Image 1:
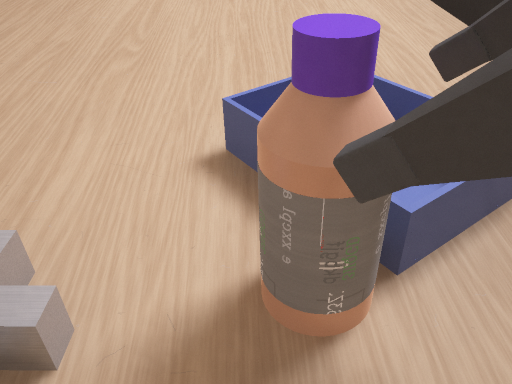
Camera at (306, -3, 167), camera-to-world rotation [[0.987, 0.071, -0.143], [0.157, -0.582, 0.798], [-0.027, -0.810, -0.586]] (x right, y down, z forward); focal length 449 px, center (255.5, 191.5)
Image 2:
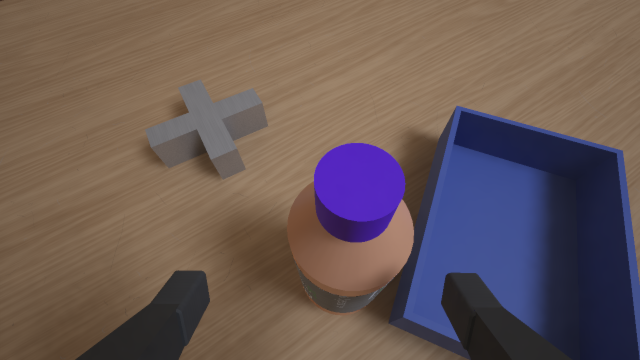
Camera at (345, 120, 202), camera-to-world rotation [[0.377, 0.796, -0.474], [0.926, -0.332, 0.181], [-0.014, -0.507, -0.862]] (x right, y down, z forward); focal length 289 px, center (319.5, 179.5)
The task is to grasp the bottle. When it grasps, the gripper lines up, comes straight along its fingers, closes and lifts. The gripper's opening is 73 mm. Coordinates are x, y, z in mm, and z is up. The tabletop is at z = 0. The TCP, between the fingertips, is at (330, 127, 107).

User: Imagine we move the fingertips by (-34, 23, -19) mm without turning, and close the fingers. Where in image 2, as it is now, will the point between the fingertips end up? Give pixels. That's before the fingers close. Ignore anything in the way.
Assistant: (342, 199)

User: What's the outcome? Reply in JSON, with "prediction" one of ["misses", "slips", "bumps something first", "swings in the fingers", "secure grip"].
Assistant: {"prediction": "secure grip"}

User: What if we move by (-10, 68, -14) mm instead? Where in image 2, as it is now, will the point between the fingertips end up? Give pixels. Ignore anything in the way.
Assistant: (468, 204)

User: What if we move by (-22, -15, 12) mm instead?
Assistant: (250, 230)

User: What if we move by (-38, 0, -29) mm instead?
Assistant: (293, 219)

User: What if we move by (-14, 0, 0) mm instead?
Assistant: (308, 246)
